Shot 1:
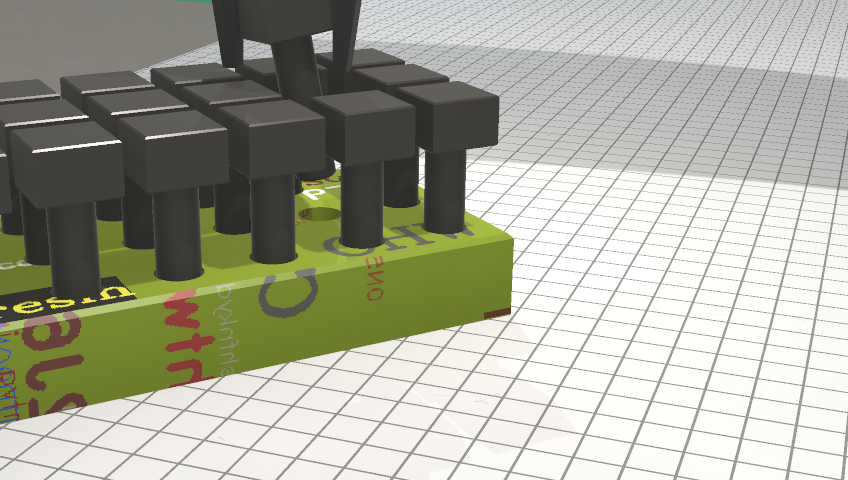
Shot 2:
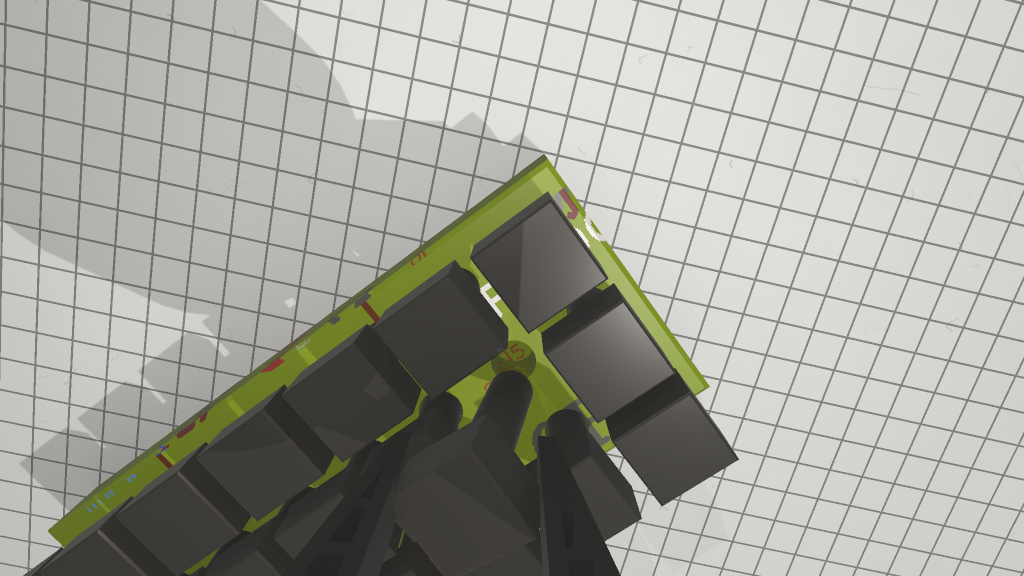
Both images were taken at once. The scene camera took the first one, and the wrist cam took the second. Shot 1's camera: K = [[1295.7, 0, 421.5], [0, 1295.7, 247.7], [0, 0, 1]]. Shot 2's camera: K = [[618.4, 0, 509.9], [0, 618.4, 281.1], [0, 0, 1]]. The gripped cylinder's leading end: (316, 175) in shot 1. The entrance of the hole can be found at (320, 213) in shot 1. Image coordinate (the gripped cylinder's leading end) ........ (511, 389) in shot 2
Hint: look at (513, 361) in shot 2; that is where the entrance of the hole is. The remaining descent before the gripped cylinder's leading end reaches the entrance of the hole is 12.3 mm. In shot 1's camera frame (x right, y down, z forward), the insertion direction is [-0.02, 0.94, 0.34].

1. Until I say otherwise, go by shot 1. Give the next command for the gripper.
Tilt the gripped cylinder's tail end 9.7 deg right, pivoting on its tip. Move the gripped cylinder 1.0 mm right and 2.8 mm away from the camera. Then push it straight in.
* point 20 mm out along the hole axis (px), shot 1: (319, 146)
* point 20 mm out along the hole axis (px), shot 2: (513, 392)
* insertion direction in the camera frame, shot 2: [0.01, -0.26, 0.97]
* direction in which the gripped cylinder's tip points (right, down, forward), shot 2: [0.18, -0.26, 0.95]
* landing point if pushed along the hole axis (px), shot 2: (512, 371)
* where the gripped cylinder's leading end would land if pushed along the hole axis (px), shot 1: (316, 217)
